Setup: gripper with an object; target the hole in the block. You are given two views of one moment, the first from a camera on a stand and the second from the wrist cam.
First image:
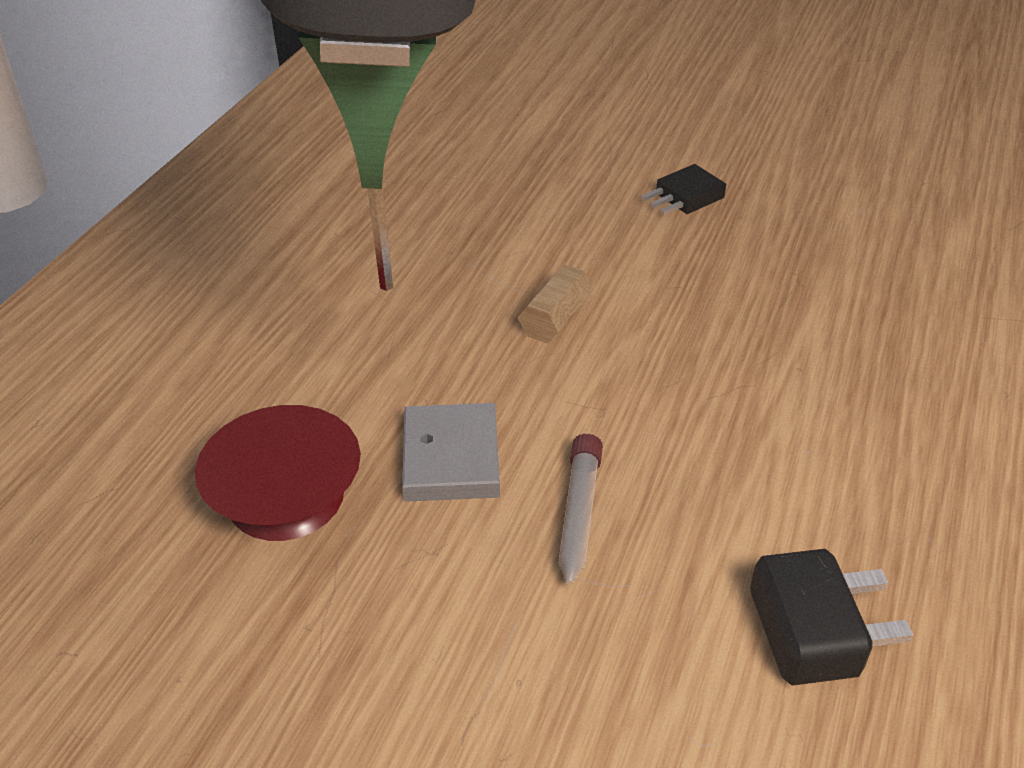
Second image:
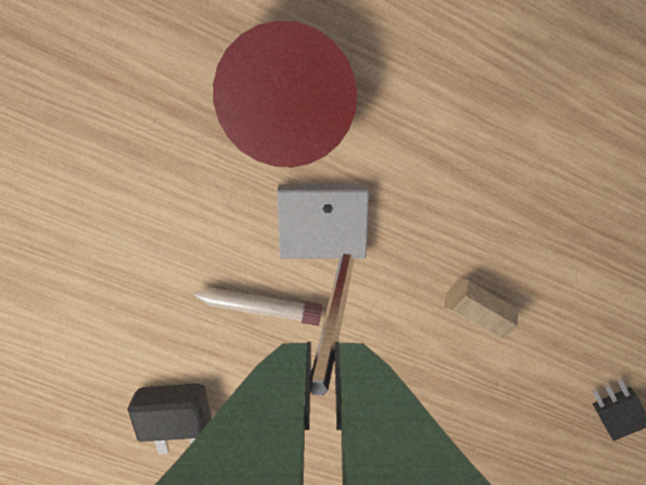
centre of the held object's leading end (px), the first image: (386, 286)
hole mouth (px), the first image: (426, 438)
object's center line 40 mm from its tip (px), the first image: (377, 204)
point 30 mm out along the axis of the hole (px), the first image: (422, 385)
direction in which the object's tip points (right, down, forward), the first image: [0.00, 0.63, 0.78]
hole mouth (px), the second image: (327, 208)
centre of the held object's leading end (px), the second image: (347, 259)
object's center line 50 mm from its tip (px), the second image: (329, 339)
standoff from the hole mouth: 74.3 mm
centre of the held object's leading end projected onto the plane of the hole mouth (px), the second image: (341, 189)
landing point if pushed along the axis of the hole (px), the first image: (401, 428)
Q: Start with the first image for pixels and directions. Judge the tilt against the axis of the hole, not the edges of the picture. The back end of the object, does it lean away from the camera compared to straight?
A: No
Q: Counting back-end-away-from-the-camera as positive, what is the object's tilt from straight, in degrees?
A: -8 degrees
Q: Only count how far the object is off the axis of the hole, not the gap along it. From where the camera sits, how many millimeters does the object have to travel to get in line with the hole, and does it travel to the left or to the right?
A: 9.8 mm, to the right
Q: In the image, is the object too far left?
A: Yes
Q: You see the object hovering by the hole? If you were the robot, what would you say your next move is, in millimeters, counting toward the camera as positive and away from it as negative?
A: +7.3 mm
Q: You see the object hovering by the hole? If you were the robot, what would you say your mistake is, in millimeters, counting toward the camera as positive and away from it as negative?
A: -7.3 mm
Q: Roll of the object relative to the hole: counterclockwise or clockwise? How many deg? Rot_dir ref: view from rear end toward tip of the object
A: 0°
